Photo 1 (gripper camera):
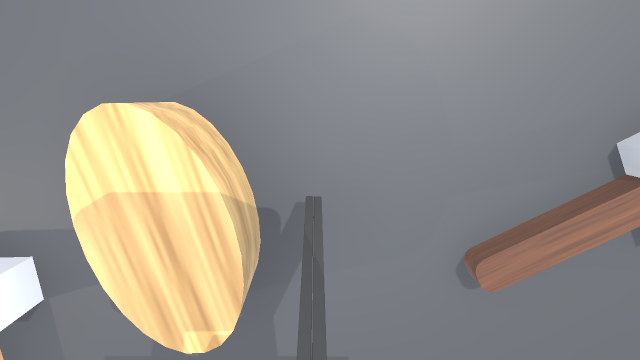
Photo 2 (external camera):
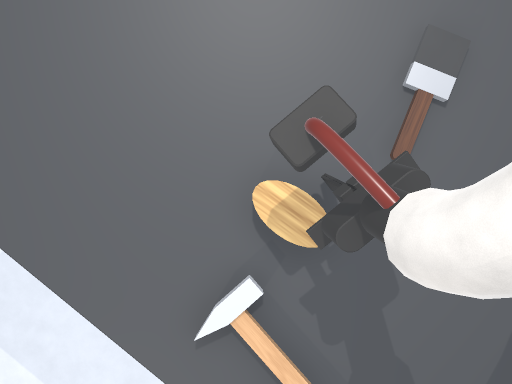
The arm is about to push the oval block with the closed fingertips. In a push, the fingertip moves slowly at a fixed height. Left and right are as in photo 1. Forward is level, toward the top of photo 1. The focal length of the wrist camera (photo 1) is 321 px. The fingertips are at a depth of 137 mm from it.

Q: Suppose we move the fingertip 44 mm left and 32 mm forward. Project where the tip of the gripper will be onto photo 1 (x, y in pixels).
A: [202, 140]

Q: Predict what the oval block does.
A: It slides, and turns counterclockwise by about 20° (seen from above).

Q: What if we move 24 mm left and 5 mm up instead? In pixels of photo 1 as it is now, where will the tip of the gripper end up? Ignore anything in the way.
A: [255, 220]

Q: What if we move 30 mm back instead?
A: [313, 278]
